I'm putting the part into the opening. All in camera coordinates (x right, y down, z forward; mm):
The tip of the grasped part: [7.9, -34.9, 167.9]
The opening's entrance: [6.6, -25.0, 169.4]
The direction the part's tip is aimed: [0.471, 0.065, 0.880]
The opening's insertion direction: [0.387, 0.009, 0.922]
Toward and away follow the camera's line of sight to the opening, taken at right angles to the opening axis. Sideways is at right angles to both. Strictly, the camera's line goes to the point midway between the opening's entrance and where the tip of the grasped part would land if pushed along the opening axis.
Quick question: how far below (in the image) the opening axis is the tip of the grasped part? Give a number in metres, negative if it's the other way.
-0.0096
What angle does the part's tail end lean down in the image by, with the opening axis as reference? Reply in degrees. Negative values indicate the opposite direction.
0
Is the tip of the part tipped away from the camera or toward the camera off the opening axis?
Toward
